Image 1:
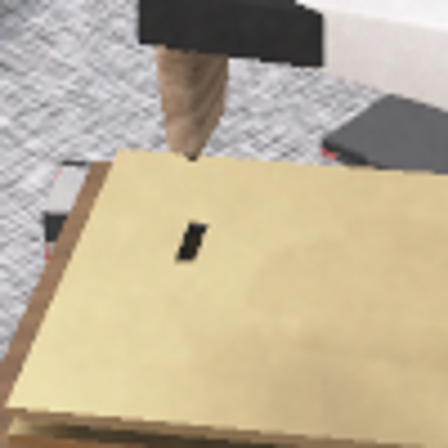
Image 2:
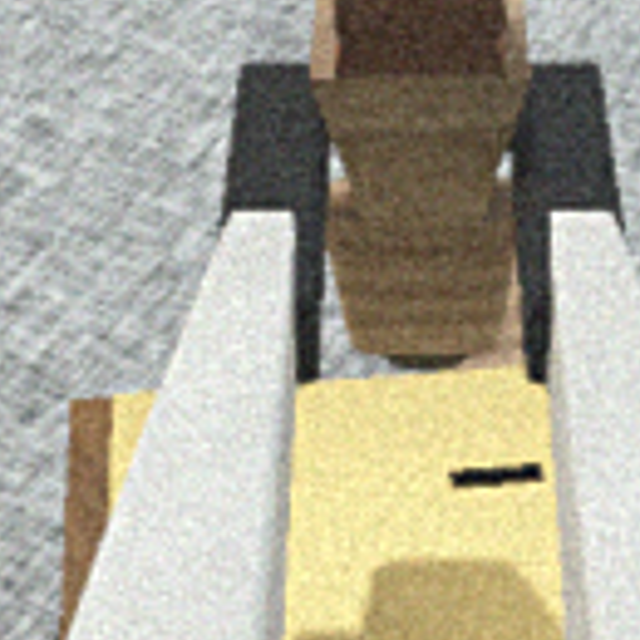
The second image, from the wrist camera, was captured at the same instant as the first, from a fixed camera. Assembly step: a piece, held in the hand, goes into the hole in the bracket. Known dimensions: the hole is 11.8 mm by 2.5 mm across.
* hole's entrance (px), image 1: (191, 242)
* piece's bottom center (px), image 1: (198, 153)
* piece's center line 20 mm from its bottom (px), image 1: (193, 56)
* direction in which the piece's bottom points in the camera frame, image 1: [0.02, 0.89, 0.46]
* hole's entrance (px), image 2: (496, 476)
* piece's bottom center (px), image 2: (425, 367)
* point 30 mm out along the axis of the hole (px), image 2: (504, 317)
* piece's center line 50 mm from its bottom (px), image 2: (419, 34)
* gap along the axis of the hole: 26.4 mm
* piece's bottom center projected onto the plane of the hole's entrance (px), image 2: (423, 506)
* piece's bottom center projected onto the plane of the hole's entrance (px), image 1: (202, 276)

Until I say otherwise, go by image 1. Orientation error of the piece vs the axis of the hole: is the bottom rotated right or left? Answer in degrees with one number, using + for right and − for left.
0

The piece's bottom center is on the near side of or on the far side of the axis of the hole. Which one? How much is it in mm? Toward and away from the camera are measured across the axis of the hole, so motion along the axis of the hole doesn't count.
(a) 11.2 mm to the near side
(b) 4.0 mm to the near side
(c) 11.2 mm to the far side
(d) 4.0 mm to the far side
a

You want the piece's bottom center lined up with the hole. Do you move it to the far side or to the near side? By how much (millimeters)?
far side, 11.2 mm

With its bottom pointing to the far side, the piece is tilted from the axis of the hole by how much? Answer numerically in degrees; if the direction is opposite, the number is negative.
1

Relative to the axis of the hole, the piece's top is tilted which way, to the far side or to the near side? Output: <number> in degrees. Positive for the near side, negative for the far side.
1
